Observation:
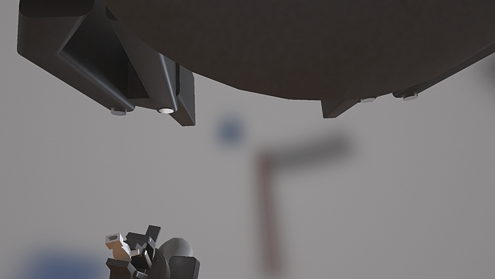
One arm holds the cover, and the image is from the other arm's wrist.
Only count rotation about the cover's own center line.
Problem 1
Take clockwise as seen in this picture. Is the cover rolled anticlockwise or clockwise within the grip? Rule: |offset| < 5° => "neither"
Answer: anticlockwise

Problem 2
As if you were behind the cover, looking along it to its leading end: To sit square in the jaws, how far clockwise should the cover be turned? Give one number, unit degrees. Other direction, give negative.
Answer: -26
